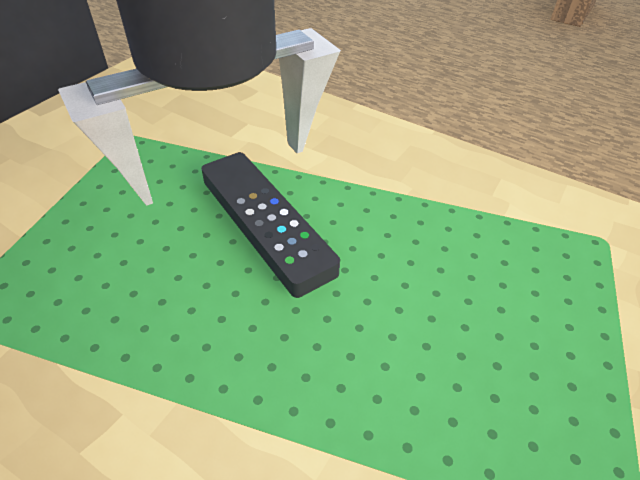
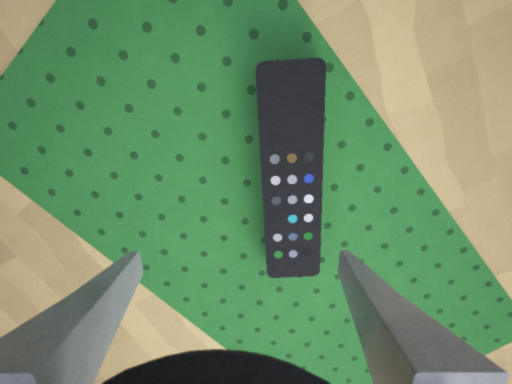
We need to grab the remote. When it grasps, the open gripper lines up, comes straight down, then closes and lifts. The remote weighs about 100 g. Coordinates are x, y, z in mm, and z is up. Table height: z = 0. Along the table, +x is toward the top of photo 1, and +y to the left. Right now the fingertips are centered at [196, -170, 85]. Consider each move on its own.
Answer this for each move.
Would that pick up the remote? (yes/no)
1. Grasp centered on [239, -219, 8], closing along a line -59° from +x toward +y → yes
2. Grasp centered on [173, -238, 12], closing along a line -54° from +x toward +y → yes
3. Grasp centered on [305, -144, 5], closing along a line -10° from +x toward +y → no
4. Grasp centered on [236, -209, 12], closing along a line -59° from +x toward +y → yes
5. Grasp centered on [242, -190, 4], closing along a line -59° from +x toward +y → yes
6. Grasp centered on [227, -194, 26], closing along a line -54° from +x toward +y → no
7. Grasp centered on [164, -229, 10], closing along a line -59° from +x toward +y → yes
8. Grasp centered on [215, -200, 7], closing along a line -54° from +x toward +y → yes
